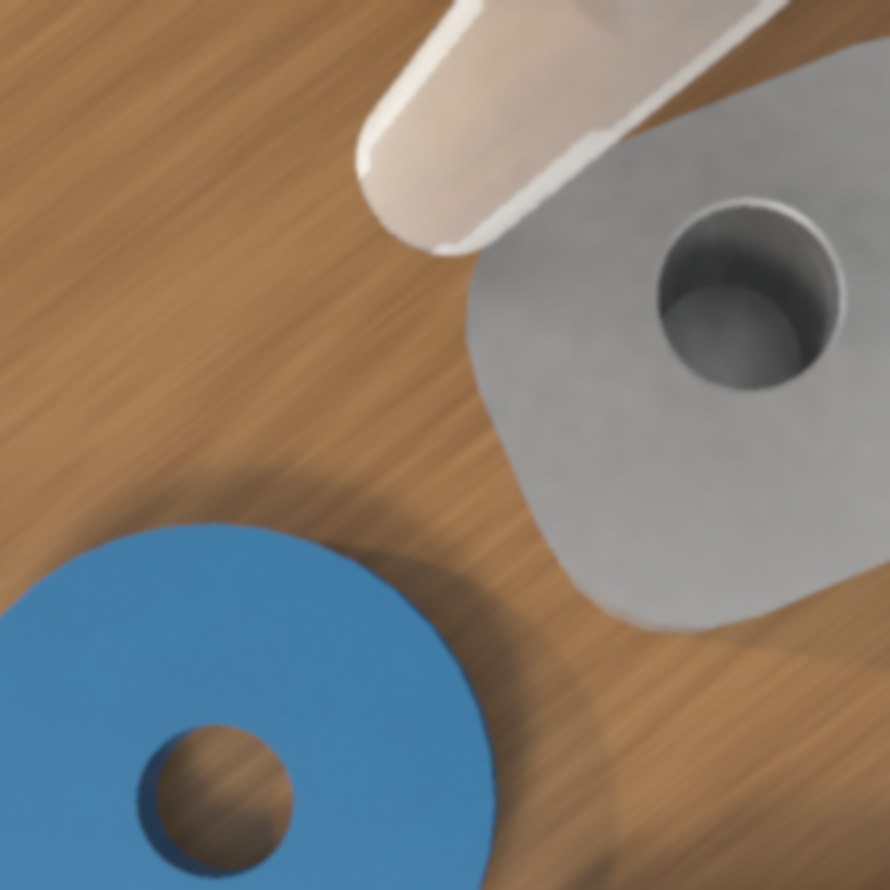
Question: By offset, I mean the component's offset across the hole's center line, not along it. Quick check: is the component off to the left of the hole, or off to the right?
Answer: It's off to the left.
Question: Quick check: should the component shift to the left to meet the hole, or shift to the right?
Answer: It should shift to the right.
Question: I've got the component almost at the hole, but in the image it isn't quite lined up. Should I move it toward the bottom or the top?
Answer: bottom
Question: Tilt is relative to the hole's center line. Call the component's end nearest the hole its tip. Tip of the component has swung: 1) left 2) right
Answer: 1
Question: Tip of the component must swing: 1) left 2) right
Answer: 2
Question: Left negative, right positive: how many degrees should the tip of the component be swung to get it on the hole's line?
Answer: 20.3°
